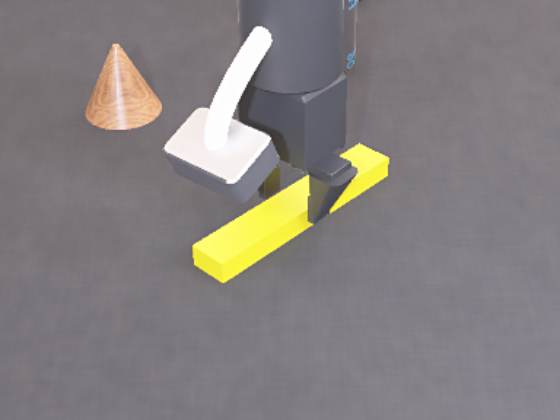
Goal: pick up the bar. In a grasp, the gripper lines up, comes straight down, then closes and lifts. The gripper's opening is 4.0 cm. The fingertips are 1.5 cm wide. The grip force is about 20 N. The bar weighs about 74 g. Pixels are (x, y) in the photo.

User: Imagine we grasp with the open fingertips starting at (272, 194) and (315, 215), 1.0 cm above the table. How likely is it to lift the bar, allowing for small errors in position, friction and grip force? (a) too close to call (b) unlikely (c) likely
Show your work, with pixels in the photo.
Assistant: Way in: clear.
The fingers overlap it by 0.6 cm from their tips.
Width at the pads: 2.9 cm
Once gripped, the pads press on it head-on.
Weight: about 74 g
Center of mass: (296, 208), 0.0 cm horizontally from the middle of where it's gripped
The pads can hold that.
Answer: c
